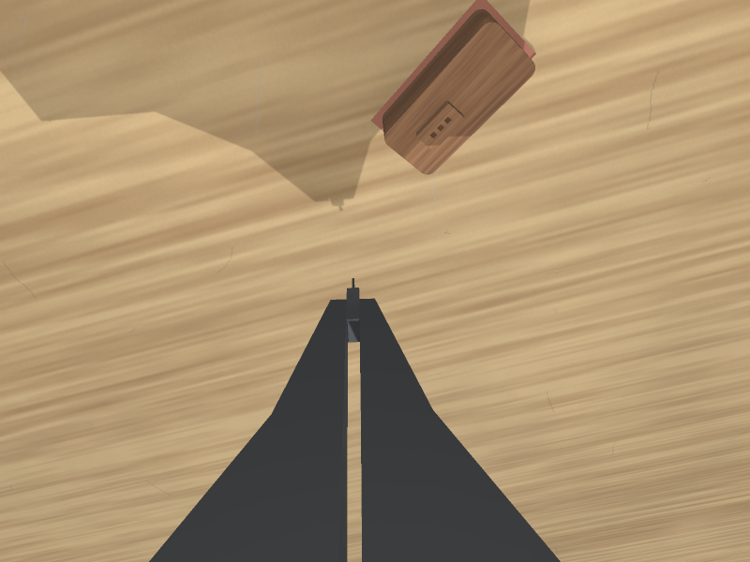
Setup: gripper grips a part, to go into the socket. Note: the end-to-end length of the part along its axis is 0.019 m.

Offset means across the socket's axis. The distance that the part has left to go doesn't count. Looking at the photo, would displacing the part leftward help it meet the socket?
No
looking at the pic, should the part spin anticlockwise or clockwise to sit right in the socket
clockwise
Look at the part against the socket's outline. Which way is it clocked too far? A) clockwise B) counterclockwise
B
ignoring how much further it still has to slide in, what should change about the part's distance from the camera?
make it closer
